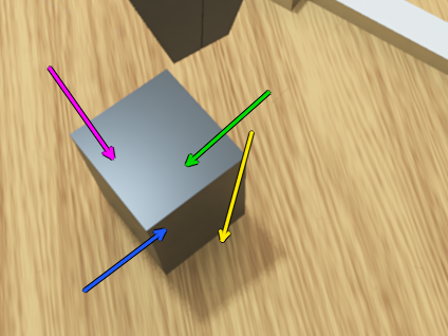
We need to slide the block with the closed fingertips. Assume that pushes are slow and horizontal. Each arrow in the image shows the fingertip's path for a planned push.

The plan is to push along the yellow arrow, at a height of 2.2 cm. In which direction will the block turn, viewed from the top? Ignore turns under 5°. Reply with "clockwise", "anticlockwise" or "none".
clockwise
